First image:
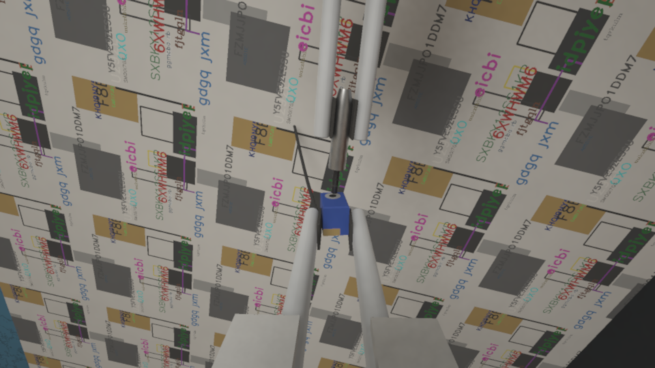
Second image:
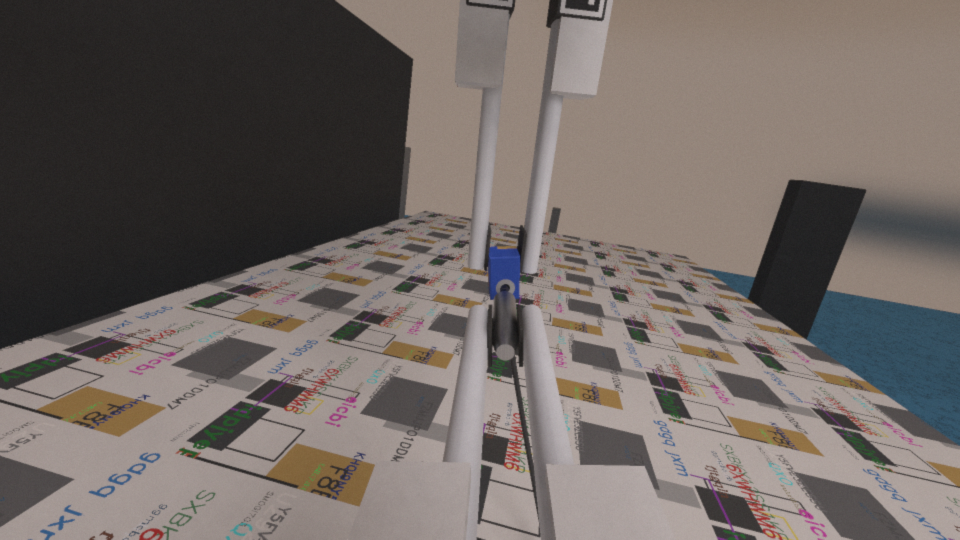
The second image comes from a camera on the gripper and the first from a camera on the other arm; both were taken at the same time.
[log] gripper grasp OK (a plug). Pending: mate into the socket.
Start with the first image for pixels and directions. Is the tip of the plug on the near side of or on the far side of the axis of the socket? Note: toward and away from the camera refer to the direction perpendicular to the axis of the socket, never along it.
Near side
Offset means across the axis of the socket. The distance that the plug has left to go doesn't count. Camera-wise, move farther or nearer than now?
Farther
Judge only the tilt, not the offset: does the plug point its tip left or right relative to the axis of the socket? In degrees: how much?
Left, 5°
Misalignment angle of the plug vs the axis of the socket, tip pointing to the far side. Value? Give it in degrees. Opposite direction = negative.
0
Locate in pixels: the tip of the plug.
(334, 193)
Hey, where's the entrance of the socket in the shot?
(332, 195)
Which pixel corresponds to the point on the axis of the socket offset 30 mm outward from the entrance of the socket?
(333, 140)
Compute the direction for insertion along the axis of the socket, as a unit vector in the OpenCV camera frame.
[0.00, 0.94, 0.35]
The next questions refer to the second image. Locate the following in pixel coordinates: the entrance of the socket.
(505, 288)
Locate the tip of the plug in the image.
(504, 288)
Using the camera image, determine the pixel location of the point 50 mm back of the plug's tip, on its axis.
(505, 347)
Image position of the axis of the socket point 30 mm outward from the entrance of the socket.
(513, 319)
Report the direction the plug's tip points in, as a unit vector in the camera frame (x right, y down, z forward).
[0.05, -0.34, 0.94]
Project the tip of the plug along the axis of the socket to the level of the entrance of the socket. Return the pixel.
(503, 286)
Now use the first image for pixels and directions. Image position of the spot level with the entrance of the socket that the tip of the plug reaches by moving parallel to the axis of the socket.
(334, 196)
